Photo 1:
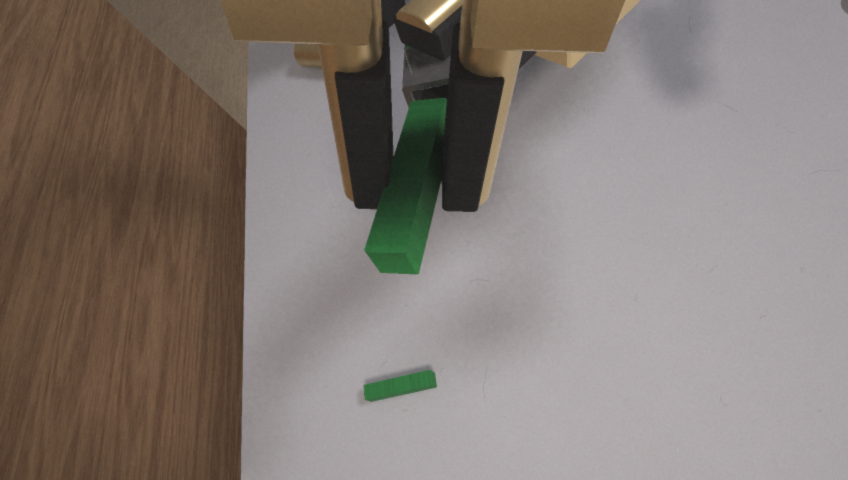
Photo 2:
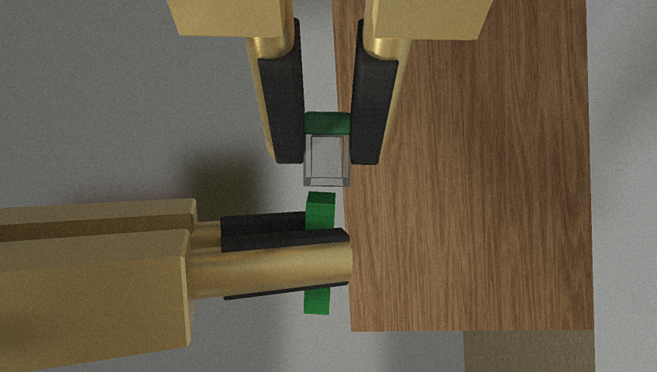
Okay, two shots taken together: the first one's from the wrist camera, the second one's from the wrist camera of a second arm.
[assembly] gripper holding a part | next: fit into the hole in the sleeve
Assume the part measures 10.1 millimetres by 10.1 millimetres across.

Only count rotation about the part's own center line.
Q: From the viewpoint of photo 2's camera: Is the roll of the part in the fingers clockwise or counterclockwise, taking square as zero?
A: Clockwise
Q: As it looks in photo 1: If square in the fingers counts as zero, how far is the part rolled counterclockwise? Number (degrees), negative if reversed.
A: 19
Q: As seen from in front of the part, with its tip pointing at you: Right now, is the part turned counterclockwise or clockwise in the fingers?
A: Clockwise
